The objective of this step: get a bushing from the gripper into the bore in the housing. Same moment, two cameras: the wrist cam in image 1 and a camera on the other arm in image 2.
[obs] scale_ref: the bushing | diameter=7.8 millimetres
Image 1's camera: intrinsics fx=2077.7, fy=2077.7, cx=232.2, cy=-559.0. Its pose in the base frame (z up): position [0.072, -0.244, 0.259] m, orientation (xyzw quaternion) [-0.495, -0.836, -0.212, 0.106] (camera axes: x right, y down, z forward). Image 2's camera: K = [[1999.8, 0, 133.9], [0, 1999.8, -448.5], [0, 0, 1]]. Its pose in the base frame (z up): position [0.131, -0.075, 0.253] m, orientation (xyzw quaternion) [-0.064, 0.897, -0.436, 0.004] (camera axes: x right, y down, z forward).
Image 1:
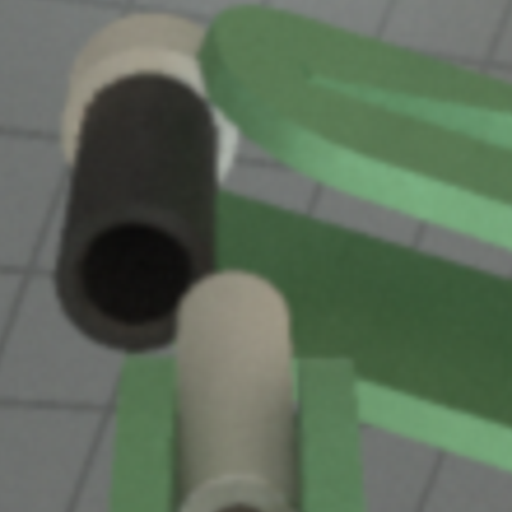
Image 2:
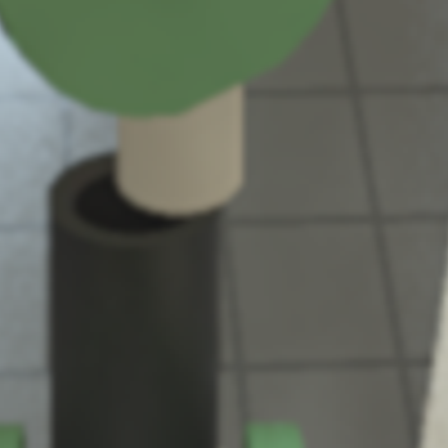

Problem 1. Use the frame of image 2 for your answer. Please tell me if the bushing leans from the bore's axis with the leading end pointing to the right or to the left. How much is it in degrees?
1° right

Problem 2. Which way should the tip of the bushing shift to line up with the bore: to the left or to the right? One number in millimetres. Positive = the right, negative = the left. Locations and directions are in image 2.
-3.0

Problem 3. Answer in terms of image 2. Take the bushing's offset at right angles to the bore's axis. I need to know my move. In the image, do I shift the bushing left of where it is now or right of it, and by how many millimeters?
Left of it, 3.0 mm

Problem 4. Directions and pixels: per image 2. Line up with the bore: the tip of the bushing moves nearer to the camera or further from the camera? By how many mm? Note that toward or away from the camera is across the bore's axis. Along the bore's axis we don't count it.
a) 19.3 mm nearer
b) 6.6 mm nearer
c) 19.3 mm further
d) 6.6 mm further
d

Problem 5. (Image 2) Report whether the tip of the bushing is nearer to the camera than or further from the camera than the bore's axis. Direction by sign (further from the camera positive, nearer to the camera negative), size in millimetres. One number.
-6.6

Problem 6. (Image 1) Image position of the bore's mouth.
[134, 278]

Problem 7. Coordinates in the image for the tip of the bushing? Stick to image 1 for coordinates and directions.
[233, 322]

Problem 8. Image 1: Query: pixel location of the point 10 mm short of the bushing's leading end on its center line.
[235, 413]

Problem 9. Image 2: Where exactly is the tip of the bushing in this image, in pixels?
[180, 175]

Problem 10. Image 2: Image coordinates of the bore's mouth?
[134, 195]

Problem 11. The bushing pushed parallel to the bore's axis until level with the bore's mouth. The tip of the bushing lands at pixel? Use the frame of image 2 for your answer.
[179, 253]

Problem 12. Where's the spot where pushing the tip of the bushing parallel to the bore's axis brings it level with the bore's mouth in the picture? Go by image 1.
[233, 280]
